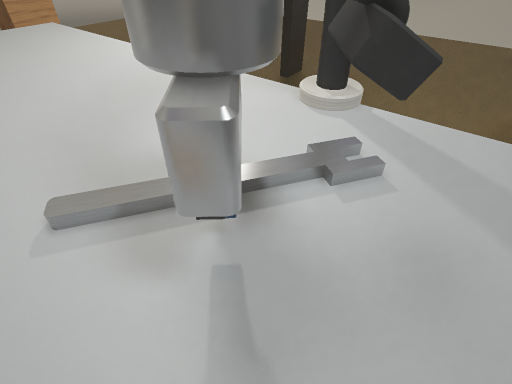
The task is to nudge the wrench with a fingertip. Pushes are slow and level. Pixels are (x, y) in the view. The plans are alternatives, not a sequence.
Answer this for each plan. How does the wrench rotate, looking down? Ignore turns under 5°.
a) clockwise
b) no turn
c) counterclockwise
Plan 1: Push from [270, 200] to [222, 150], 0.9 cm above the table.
c
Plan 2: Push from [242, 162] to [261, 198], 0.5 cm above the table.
a
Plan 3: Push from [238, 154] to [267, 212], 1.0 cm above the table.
a
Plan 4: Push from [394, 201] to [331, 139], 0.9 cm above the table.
c
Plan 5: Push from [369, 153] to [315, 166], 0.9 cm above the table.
b
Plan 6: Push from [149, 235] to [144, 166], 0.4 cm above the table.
a
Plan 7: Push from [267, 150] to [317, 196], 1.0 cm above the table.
a
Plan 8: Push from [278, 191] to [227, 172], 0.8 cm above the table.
b
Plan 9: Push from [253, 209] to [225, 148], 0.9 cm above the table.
a
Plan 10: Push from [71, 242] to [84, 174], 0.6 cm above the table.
a
